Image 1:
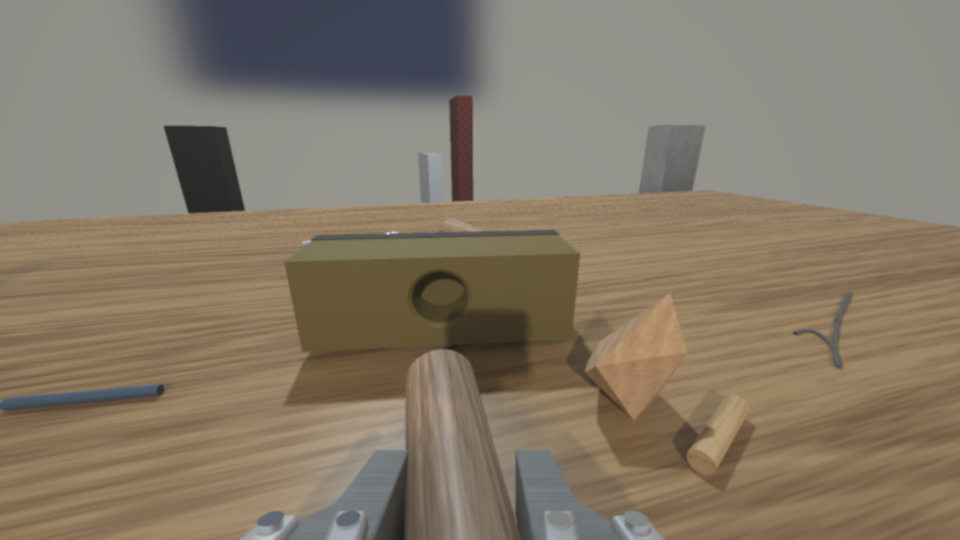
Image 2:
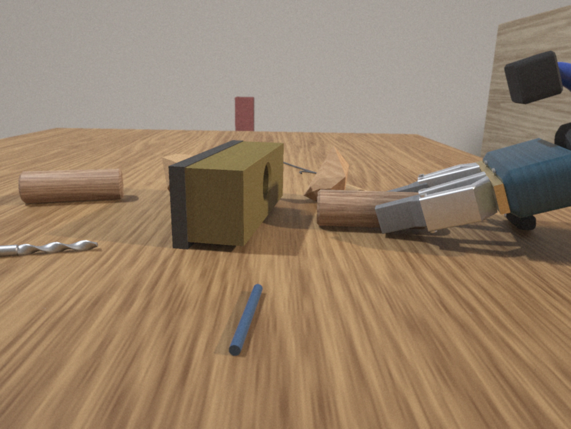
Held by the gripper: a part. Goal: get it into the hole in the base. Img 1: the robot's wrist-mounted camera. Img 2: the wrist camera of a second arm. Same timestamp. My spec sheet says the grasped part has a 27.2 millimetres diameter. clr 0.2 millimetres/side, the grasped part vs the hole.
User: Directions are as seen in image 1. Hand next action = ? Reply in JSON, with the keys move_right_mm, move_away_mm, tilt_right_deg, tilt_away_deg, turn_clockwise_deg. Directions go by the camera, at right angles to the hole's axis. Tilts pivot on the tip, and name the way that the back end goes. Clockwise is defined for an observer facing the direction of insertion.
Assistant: {"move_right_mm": -0.9, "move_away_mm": -16.6, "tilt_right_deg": -5, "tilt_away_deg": 1, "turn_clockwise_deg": 0}
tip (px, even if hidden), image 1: (439, 375)
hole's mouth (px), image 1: (440, 299)
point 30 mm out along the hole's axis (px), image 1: (439, 329)
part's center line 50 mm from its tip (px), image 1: (454, 483)
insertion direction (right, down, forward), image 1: [-0.09, -0.35, 0.93]
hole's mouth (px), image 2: (267, 182)
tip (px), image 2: (317, 207)
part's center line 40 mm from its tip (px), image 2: (370, 209)
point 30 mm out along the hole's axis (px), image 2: (306, 185)
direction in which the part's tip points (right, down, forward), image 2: [-1.00, -0.03, 0.07]
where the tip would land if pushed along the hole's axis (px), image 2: (267, 204)
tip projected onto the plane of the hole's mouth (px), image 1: (440, 329)
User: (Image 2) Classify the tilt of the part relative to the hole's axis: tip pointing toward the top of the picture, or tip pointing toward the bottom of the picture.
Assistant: down
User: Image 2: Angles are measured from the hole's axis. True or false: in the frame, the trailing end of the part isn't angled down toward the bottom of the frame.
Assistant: True
